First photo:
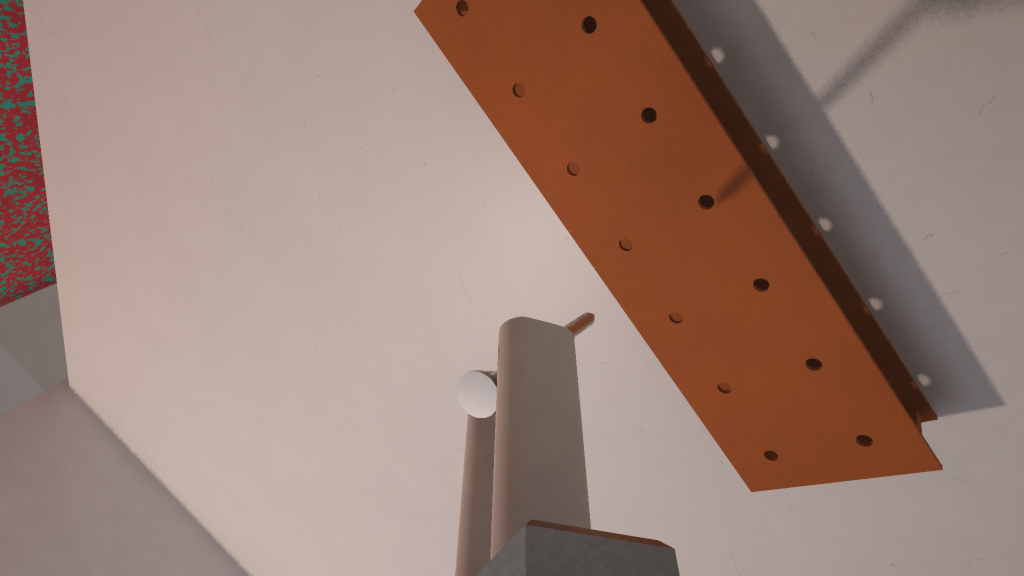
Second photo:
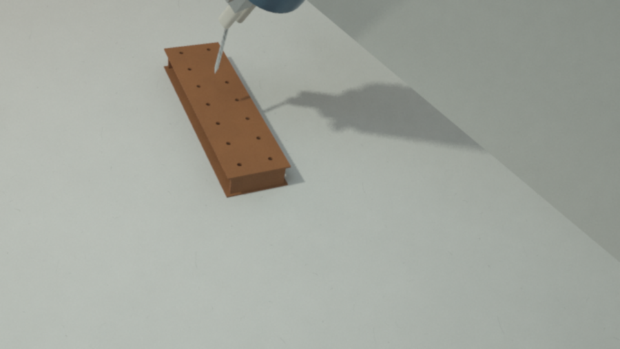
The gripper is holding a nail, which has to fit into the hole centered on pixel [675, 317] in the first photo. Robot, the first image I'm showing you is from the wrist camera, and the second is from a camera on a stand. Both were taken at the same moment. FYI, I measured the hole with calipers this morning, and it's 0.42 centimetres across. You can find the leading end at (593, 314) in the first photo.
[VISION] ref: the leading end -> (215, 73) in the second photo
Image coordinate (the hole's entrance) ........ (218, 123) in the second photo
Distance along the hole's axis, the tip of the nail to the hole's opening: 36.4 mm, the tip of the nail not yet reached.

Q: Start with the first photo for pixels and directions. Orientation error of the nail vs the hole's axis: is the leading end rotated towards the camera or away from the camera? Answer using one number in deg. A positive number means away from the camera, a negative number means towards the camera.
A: 21.0
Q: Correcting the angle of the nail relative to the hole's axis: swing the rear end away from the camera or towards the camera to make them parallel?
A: away
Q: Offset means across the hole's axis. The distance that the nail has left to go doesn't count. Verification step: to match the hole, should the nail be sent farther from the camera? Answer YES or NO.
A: YES
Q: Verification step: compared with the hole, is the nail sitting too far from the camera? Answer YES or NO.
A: NO
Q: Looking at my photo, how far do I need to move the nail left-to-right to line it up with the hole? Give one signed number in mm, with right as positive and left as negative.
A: +18.9 mm
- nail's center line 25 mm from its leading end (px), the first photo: (559, 338)
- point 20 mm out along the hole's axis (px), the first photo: (655, 354)
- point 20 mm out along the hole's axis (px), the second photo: (219, 105)
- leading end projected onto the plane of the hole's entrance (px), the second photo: (212, 106)
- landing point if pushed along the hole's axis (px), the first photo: (641, 252)
